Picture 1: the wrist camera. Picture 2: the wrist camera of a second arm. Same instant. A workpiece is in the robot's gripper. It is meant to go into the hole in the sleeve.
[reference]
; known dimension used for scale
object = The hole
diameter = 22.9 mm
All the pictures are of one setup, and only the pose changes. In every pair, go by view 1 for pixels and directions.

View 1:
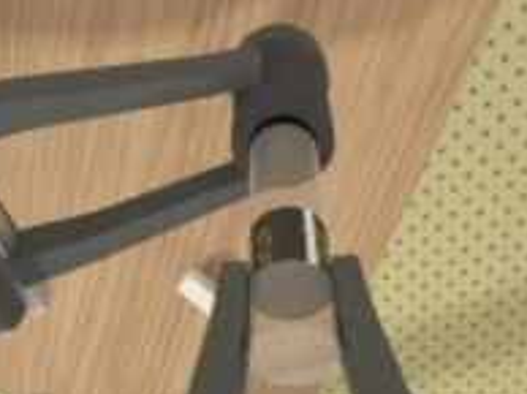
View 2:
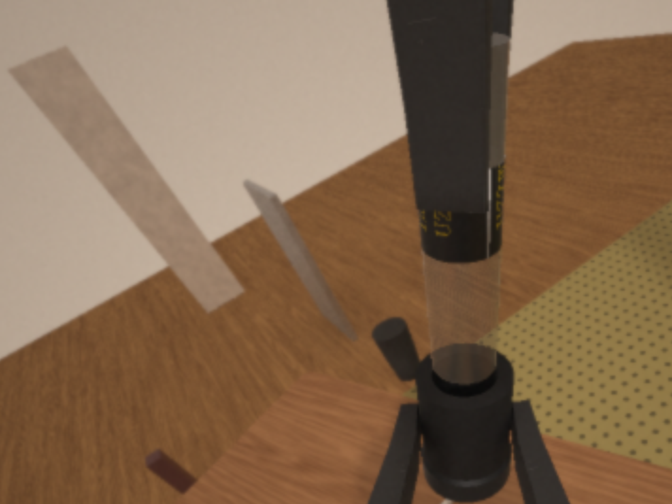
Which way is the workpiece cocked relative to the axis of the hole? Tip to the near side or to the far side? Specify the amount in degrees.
0.0°

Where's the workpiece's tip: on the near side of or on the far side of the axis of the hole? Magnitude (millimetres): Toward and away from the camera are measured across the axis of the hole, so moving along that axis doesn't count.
0.0 mm

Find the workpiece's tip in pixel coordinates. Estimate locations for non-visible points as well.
(283, 152)

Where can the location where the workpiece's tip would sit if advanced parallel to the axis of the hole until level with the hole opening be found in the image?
(283, 145)

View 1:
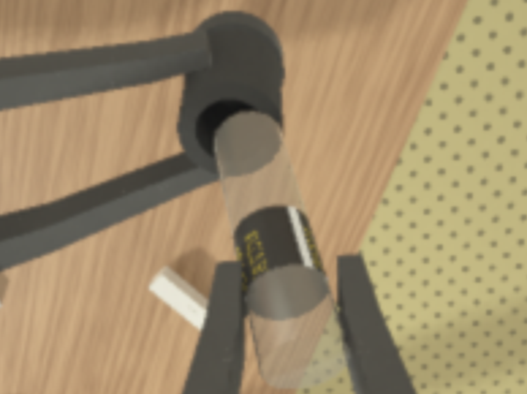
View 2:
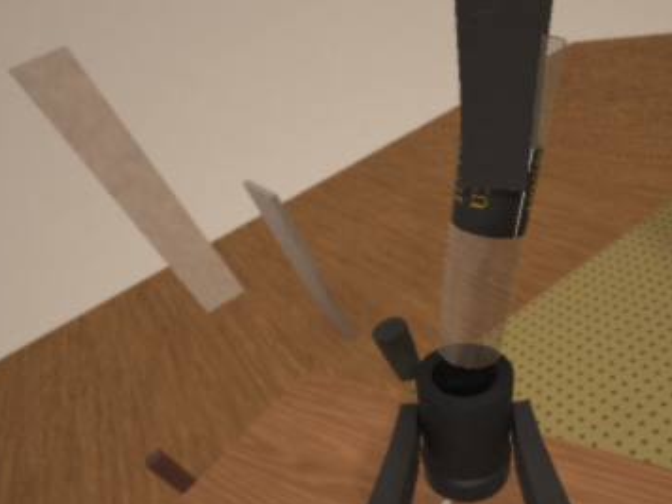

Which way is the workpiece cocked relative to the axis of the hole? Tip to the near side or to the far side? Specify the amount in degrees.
6.1° to the near side

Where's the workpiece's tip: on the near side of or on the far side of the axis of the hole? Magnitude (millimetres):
0.6 mm to the near side

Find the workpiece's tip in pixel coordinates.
(247, 139)

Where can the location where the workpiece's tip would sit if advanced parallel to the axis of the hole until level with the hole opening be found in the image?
(247, 131)

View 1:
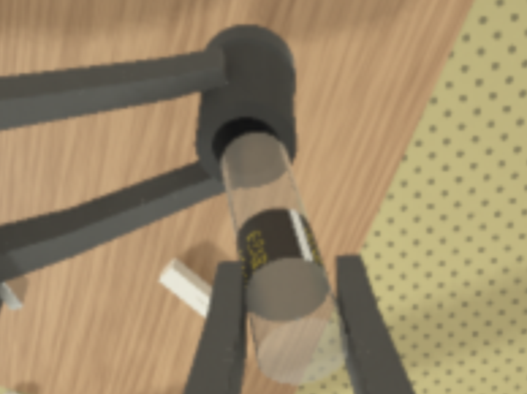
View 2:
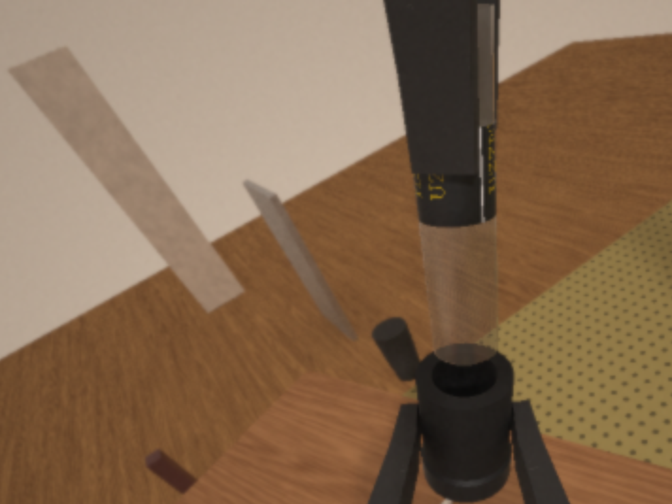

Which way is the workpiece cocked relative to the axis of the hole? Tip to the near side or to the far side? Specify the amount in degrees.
4.6° to the far side

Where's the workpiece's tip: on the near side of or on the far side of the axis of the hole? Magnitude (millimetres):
0.1 mm to the near side

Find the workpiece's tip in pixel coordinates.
(254, 161)

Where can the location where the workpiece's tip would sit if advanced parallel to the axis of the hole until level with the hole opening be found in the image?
(254, 146)

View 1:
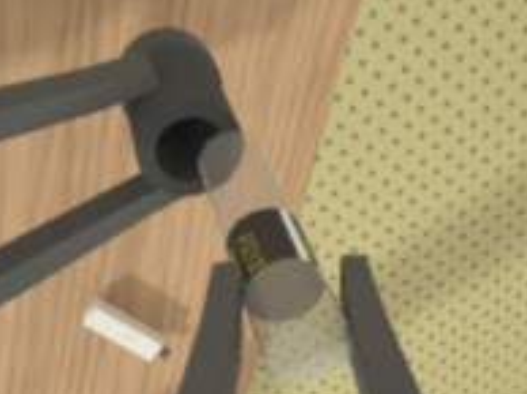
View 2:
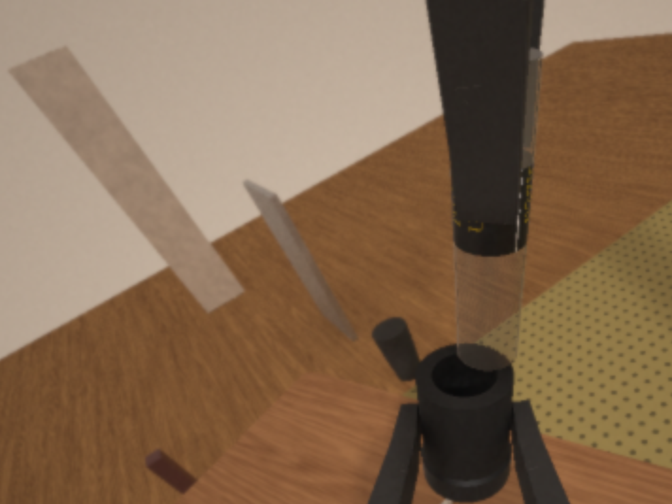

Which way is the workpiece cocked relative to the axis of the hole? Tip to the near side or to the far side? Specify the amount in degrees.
0.0°

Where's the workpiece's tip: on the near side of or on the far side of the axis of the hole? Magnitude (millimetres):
8.2 mm to the far side

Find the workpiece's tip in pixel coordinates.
(231, 159)

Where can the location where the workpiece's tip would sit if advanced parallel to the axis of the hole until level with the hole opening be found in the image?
(231, 159)

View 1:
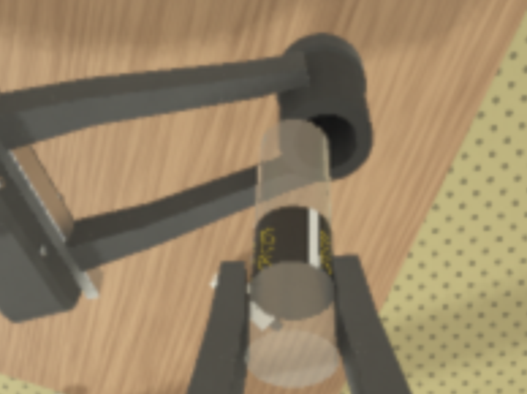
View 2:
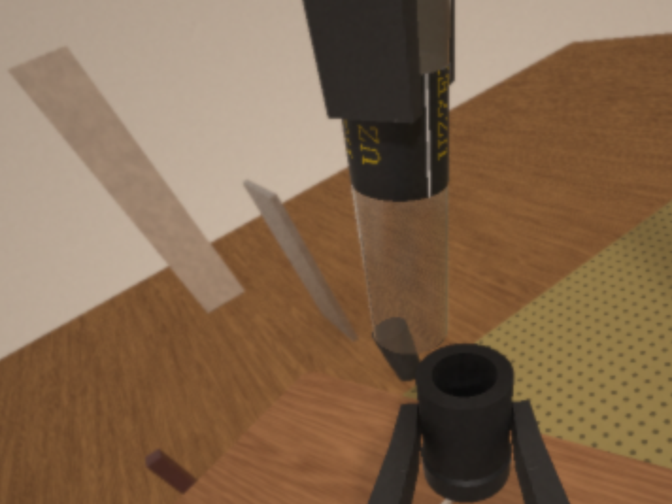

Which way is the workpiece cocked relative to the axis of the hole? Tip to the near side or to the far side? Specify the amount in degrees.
3.2° to the near side

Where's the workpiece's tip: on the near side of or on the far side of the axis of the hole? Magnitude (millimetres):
13.8 mm to the near side

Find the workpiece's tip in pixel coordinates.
(293, 147)

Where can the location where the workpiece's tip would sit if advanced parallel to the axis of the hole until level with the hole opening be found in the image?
(292, 110)

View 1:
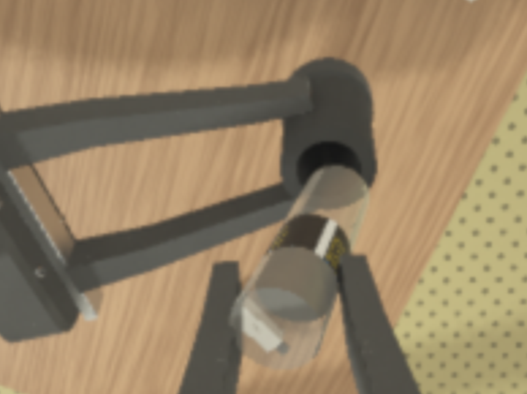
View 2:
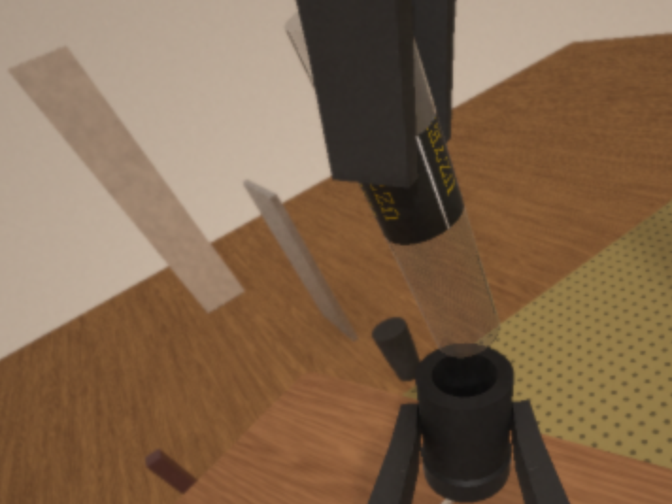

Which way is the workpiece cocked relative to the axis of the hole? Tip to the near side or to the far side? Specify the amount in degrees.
13.7° to the far side

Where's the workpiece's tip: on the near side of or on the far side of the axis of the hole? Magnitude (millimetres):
1.0 mm to the far side

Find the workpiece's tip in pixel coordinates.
(337, 196)

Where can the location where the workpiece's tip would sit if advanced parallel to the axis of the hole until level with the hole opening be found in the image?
(336, 171)
